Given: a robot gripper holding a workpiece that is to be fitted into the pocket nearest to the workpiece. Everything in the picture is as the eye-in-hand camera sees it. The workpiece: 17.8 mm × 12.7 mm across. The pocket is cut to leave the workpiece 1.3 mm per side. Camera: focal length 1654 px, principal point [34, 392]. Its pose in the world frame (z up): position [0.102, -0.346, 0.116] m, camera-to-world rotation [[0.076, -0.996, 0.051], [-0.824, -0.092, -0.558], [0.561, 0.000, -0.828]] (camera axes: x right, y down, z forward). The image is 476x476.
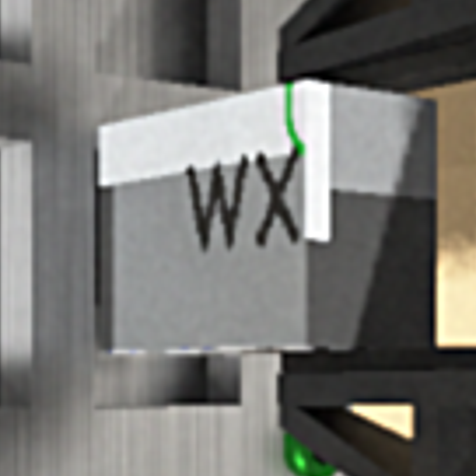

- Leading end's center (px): [163, 243]
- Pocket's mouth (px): [170, 281]
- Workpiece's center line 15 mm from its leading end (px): [291, 228]
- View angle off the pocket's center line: 39°
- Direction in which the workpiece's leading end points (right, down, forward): [-0.56, 0.00, 0.83]
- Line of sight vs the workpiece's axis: 39°

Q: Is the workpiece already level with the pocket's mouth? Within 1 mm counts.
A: Yes
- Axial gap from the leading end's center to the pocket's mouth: 0.2 mm
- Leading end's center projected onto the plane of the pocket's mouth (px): [162, 244]
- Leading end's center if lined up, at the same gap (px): [171, 281]

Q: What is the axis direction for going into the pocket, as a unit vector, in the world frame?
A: [0.00, 0.00, -1.00]

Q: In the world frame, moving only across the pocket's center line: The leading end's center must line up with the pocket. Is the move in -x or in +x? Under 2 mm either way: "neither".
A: -x

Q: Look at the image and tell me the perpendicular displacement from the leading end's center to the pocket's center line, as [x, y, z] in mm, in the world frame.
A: [-2.9, -1.1, 0.0]

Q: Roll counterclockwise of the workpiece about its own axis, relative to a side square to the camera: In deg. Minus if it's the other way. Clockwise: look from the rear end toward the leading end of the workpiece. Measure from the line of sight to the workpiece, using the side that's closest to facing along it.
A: -8
